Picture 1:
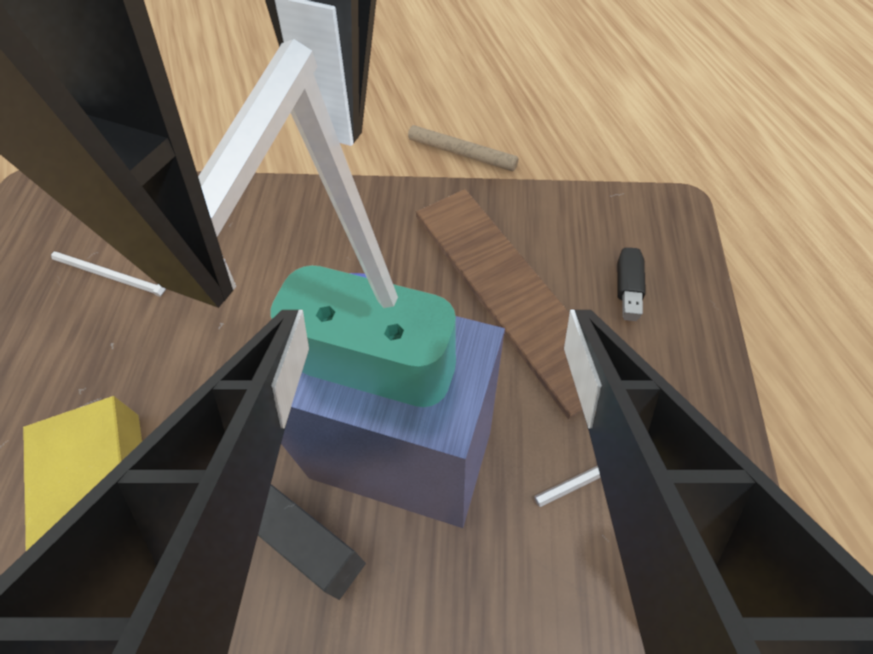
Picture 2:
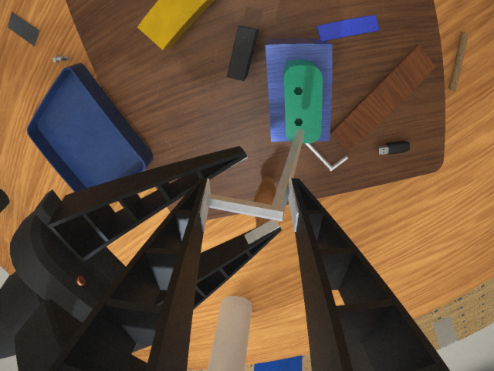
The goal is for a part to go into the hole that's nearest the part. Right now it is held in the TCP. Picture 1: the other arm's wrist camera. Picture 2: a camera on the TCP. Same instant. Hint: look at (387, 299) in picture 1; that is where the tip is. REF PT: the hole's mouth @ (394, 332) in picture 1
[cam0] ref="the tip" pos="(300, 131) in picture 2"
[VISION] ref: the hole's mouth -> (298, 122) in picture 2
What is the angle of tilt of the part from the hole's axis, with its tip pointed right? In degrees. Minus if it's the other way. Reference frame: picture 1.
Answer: +5
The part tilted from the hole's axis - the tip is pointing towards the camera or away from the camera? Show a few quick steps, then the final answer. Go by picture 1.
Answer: If it were straight, the part would be seen about 34° from end-on
It's seen about 26° from end-on
Its rear end leans 34 - 26 = 8° towards the camera, so its tip points away from the camera
Answer: away
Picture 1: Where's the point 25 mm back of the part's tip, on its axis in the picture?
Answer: (365, 245)
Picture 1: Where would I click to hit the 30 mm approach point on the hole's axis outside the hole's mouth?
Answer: (380, 259)
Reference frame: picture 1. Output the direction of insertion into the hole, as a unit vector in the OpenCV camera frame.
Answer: [0.03, 0.51, 0.86]
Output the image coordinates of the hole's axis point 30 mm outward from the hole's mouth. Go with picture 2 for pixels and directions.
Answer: (302, 144)
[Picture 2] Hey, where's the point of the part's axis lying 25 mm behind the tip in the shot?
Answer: (294, 152)
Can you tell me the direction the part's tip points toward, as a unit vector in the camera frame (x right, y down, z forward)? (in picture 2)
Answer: [0.28, -0.55, 0.79]
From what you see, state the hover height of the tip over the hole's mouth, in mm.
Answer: 14.8
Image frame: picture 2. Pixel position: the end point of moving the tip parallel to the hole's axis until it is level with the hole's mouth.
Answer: (298, 122)
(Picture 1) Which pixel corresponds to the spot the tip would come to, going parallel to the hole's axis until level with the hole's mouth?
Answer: (394, 331)
